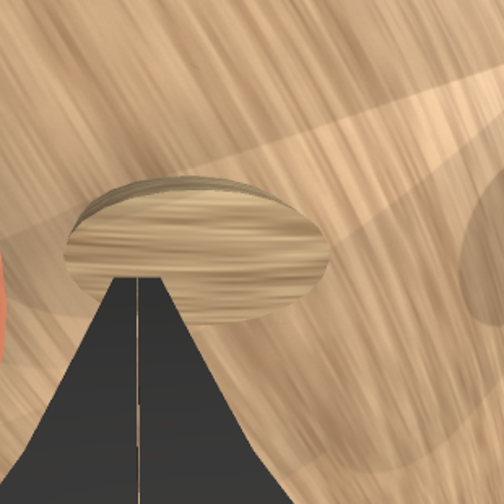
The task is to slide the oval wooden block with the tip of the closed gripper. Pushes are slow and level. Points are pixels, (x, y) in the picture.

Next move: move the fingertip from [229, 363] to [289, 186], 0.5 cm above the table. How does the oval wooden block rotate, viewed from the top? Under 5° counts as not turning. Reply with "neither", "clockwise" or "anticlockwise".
anticlockwise
